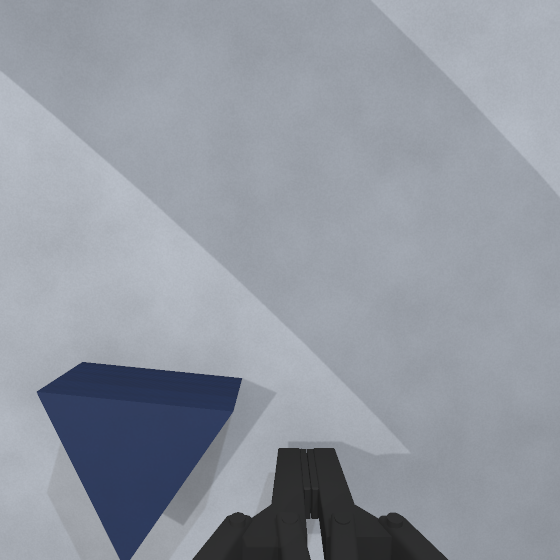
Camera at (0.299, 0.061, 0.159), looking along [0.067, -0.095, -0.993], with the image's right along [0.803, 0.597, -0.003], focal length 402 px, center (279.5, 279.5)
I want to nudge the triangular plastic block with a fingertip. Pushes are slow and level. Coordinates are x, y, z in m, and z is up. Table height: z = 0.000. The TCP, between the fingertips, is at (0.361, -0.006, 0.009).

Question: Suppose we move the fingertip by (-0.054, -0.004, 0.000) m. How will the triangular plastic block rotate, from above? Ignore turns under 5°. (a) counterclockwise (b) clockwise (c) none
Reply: a
